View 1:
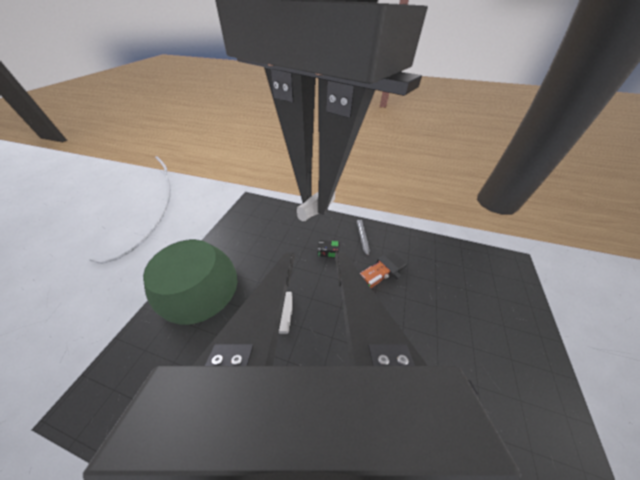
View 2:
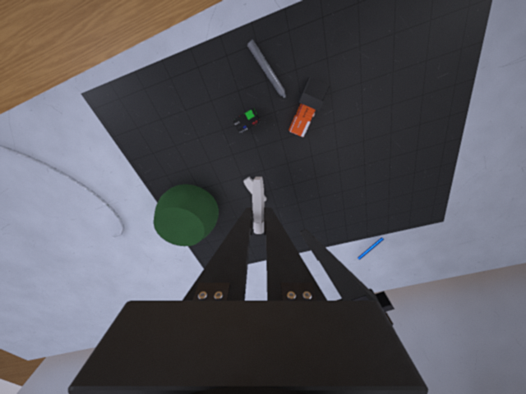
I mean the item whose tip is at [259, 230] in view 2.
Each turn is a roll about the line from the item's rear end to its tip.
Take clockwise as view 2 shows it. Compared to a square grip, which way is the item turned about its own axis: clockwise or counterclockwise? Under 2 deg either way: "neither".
Clockwise
